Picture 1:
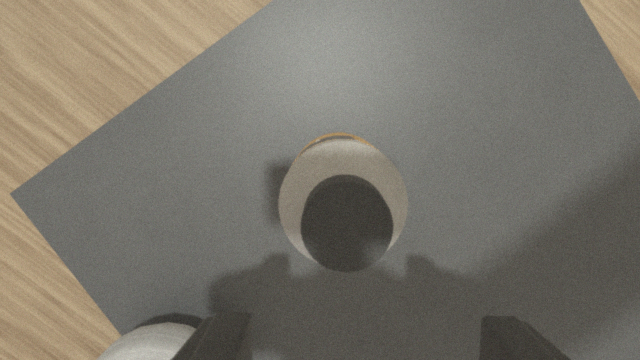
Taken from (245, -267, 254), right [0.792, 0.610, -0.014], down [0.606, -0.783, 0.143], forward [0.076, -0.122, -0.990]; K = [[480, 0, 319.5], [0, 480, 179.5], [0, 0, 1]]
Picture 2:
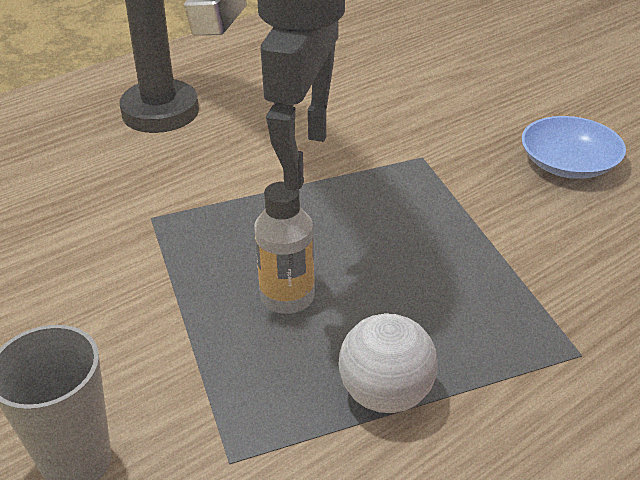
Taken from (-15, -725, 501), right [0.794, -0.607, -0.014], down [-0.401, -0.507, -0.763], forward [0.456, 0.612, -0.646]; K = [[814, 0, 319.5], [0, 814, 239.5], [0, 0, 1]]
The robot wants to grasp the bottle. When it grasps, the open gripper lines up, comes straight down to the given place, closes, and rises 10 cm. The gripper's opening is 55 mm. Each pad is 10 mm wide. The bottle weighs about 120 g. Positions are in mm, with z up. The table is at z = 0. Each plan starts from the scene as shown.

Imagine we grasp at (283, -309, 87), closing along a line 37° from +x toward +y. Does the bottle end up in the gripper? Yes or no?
No

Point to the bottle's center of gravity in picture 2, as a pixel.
(285, 252)

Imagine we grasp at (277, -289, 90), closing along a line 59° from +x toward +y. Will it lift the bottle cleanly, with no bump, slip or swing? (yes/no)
yes

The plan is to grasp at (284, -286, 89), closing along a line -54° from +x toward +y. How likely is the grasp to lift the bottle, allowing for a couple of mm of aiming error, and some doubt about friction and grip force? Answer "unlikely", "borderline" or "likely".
borderline

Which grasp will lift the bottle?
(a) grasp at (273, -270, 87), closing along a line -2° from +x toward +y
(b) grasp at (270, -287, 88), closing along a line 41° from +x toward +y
(b)

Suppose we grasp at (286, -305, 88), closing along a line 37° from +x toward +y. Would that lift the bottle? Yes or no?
No

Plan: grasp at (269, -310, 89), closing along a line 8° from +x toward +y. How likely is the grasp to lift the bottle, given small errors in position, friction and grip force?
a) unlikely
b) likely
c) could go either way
a

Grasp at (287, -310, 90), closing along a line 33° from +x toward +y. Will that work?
No

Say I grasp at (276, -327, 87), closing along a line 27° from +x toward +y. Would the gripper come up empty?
Yes.
